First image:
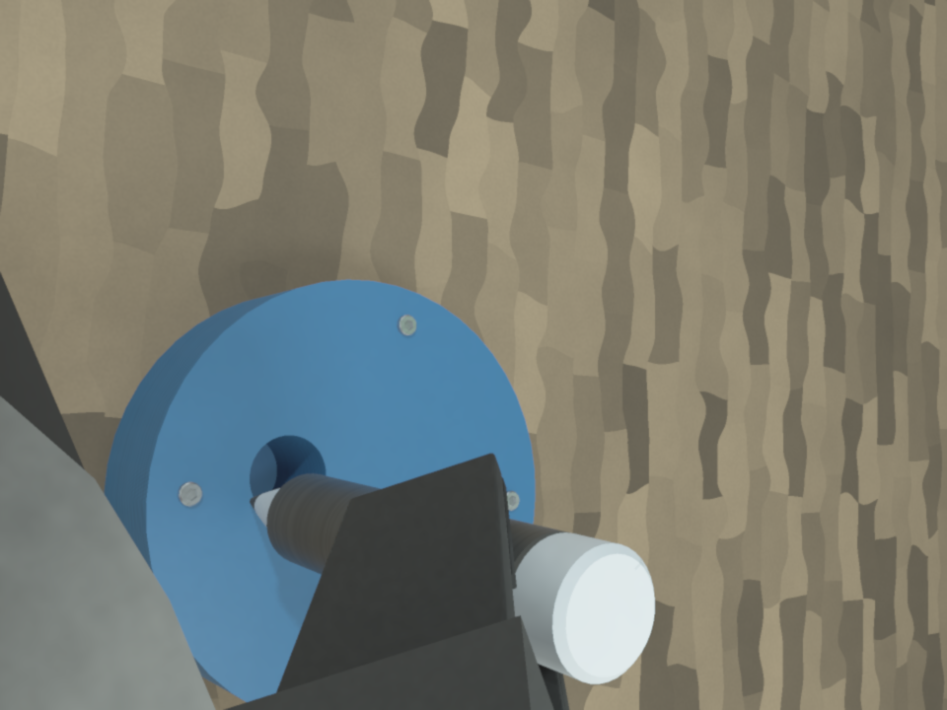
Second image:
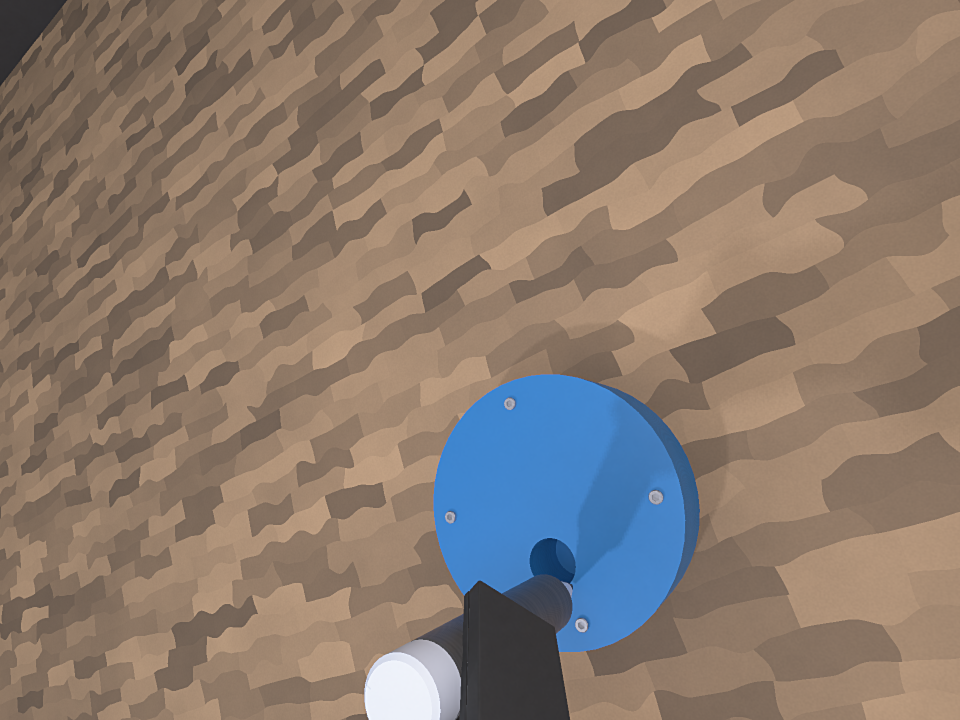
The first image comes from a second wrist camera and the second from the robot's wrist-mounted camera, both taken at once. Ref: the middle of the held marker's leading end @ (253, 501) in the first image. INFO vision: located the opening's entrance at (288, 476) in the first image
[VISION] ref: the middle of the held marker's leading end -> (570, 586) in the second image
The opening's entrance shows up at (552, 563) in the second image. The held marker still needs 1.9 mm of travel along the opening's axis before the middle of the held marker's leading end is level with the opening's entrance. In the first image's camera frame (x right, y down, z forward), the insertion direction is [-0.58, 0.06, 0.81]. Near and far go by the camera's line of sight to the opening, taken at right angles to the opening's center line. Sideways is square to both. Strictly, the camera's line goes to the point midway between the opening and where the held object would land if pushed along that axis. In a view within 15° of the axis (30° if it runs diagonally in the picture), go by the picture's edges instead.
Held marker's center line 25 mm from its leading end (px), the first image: (313, 520)
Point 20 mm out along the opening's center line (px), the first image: (337, 481)
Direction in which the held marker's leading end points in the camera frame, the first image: [-0.59, -0.01, 0.81]
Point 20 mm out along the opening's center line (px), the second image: (526, 576)
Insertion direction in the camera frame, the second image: [0.49, 0.12, 0.86]
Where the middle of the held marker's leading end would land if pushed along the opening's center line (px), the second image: (572, 585)
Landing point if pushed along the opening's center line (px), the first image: (249, 500)
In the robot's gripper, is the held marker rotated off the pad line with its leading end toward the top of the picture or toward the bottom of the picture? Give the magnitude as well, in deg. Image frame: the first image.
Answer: Up, 3.5°
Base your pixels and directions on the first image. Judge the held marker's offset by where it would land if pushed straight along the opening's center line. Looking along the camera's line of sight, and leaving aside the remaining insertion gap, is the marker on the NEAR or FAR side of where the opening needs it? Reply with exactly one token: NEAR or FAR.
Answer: NEAR
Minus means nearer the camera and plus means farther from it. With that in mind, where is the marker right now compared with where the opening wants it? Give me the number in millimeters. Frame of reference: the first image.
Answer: -7.4 mm
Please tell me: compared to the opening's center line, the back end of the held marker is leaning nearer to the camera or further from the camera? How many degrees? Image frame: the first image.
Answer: Further, 0.8°
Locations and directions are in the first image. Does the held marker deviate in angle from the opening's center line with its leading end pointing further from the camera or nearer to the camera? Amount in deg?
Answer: Nearer, 0.8°
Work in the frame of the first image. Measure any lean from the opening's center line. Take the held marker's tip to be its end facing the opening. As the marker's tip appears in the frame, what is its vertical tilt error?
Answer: Tip tilted up
